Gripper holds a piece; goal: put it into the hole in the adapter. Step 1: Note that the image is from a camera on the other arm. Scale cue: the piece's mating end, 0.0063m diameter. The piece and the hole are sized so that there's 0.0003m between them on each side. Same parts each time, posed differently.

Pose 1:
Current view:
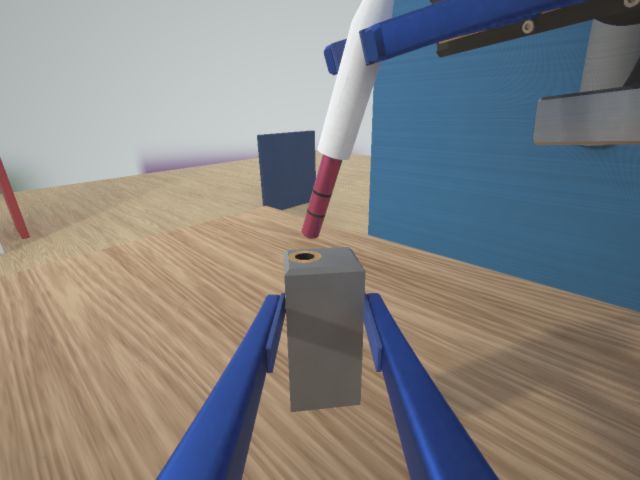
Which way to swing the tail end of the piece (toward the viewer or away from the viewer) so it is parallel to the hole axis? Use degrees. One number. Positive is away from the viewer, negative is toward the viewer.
14
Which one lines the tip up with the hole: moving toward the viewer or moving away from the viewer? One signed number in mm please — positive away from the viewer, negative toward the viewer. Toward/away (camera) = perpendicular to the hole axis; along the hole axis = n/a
-1.8
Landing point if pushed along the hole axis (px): (309, 254)

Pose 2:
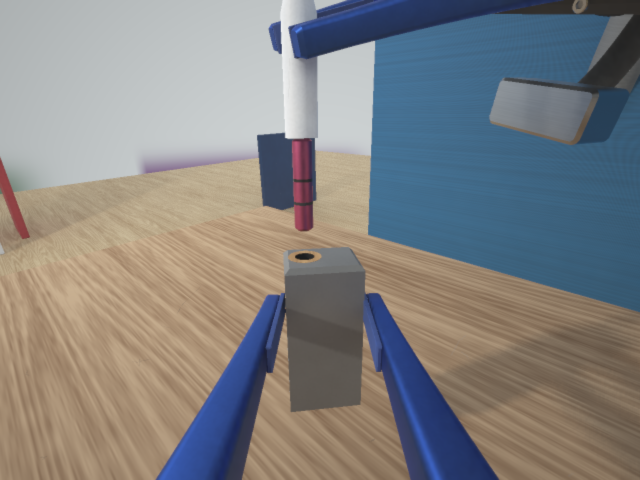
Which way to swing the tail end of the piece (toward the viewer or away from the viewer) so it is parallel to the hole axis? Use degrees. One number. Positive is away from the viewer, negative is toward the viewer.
0
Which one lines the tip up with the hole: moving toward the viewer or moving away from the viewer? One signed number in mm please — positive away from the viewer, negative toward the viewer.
0.0
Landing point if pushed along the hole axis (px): (304, 256)

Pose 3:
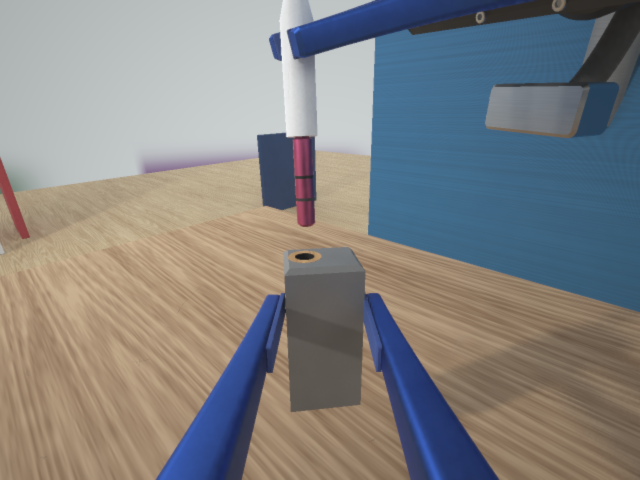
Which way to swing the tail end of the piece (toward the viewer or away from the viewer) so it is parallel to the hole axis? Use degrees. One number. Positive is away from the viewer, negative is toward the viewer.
-3
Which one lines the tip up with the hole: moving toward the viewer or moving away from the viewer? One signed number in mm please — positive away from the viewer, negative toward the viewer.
-3.8
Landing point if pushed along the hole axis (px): (307, 252)

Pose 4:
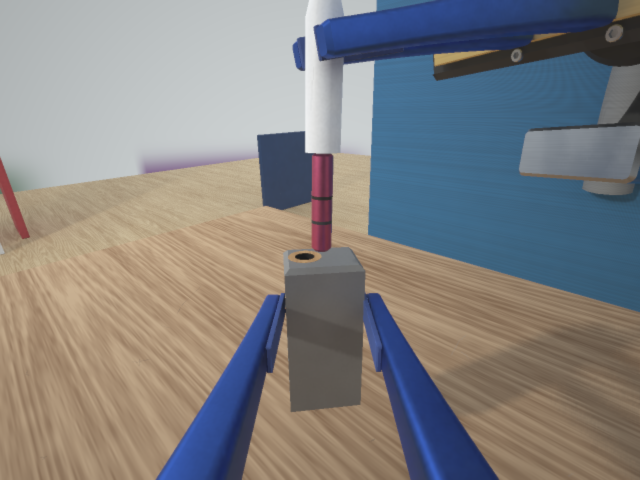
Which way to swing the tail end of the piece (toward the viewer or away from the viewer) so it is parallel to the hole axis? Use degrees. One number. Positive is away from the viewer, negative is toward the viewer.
0
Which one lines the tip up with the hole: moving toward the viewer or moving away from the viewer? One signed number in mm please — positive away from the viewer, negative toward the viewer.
9.7
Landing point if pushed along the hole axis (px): (321, 267)

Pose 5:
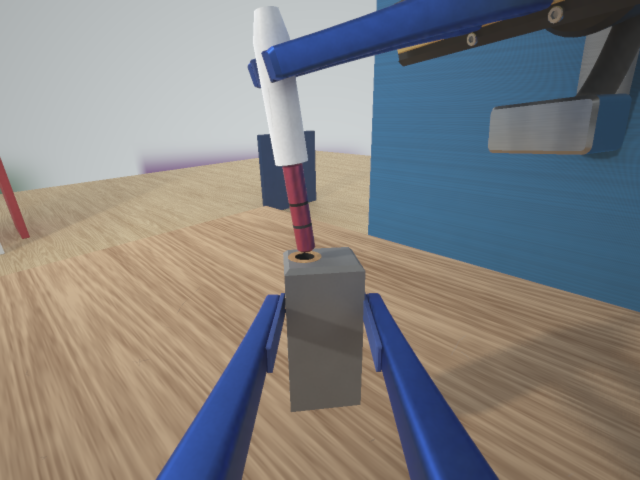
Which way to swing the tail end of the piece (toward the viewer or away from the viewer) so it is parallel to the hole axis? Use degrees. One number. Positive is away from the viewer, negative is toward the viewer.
3
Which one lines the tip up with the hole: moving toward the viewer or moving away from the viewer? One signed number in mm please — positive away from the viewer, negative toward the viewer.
1.4
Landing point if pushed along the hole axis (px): (306, 258)

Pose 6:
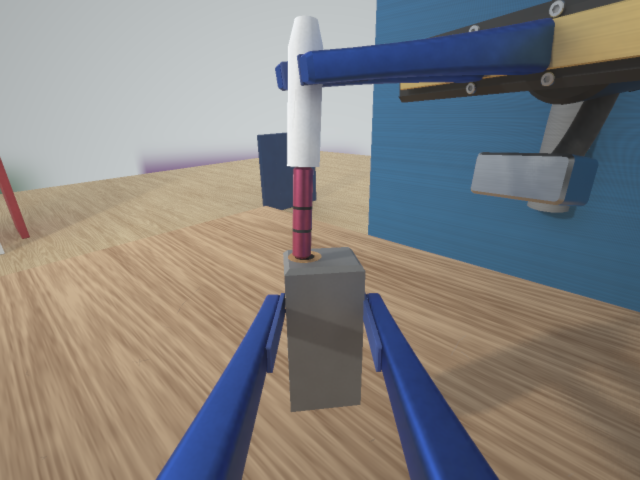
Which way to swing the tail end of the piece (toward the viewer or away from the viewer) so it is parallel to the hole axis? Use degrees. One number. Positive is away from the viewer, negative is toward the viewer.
-3
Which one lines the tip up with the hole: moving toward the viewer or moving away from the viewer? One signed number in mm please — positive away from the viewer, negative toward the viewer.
3.8
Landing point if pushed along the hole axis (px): (301, 260)

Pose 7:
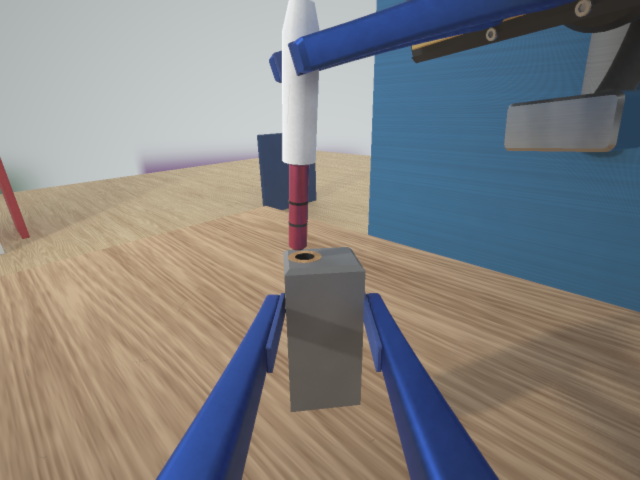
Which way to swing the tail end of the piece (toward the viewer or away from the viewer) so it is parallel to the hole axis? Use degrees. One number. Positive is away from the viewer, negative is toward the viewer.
8
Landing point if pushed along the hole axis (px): (298, 256)
